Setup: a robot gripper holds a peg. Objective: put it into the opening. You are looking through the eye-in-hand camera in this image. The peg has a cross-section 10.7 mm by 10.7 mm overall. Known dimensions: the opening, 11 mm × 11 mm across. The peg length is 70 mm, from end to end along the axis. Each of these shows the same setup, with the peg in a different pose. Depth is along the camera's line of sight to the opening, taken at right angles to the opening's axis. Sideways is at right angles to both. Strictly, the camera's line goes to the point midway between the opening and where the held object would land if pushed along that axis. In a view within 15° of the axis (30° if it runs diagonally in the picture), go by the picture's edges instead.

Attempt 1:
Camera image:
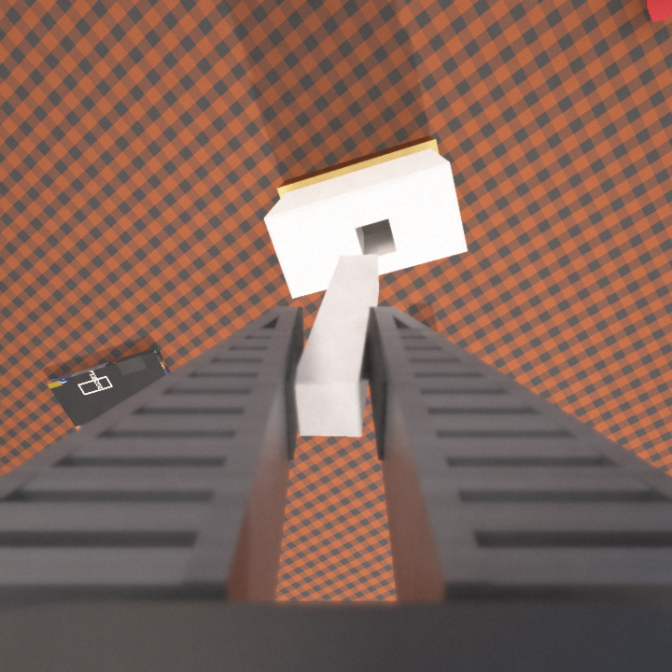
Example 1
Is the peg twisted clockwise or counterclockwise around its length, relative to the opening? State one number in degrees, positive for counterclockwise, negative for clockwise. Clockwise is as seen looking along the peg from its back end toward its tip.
-13

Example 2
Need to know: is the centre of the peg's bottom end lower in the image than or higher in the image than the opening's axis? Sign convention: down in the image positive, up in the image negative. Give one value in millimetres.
5

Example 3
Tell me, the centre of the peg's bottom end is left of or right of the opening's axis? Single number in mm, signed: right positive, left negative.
-5

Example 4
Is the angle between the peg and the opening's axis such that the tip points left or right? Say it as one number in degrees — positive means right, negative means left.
4

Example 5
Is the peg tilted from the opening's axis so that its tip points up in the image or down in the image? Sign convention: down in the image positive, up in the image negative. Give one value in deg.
-1

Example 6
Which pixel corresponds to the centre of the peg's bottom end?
(359, 272)

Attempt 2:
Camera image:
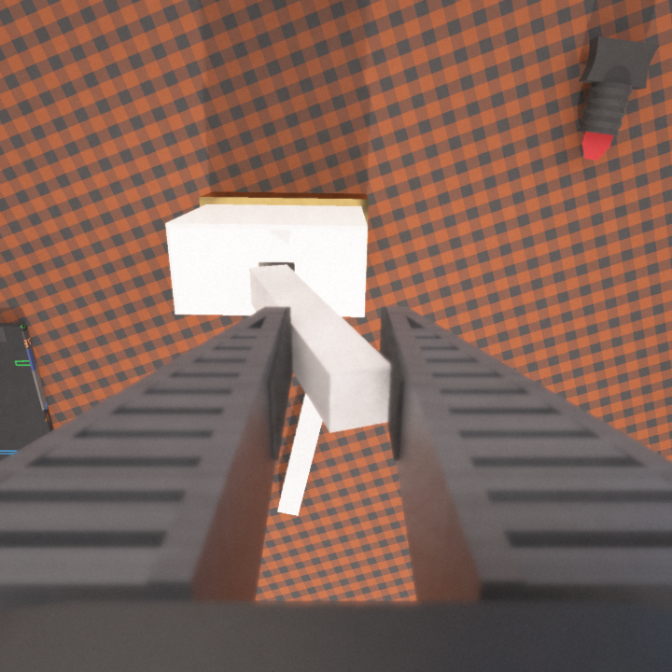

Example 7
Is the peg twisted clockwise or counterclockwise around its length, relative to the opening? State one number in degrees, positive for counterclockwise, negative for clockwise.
0

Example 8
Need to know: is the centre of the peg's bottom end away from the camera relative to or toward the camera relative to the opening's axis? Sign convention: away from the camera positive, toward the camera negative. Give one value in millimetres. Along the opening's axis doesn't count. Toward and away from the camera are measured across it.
0

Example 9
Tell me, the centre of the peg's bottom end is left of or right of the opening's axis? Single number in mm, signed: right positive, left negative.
-2

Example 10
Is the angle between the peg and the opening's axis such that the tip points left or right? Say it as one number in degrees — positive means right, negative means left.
-19

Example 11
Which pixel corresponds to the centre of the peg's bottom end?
(268, 284)

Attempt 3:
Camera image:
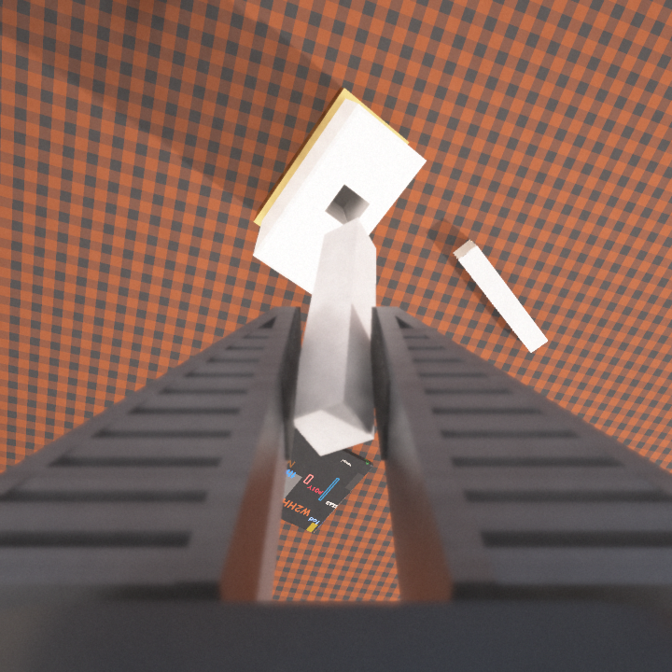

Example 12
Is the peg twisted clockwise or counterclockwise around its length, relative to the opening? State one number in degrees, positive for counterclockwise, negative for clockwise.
-23

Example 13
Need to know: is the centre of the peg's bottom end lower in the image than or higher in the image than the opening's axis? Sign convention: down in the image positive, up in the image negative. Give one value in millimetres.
2

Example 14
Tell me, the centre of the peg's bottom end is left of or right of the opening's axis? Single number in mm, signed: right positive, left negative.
-2

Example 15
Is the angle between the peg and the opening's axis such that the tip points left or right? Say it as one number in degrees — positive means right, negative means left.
8

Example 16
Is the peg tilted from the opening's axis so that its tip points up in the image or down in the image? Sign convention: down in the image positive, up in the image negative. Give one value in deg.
-11

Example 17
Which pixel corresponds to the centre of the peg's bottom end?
(350, 241)

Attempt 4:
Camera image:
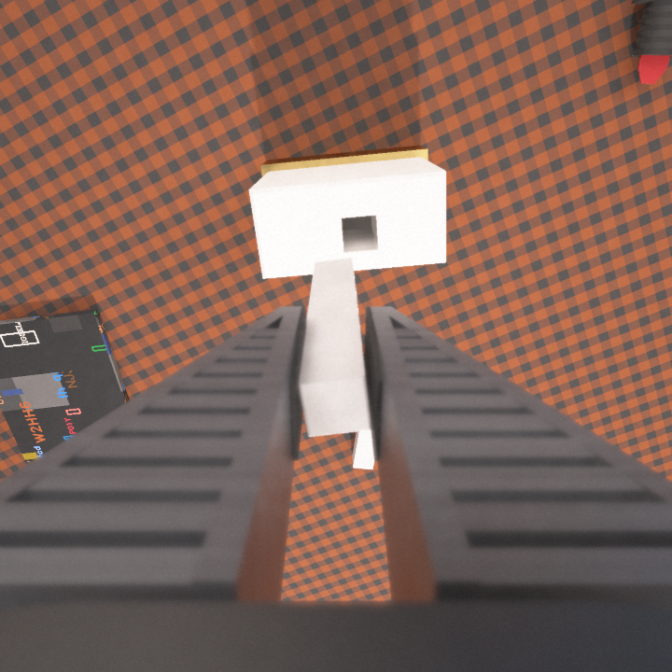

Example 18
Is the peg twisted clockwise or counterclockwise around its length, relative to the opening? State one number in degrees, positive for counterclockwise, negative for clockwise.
2

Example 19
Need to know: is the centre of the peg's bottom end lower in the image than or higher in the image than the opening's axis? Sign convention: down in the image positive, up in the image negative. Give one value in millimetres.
9

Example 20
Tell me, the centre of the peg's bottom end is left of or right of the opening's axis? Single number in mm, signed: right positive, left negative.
-7

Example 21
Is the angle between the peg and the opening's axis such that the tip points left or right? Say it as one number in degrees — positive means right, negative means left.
0

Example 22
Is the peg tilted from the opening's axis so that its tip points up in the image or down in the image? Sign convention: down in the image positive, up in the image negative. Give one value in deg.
0

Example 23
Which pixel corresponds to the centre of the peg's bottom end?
(335, 277)
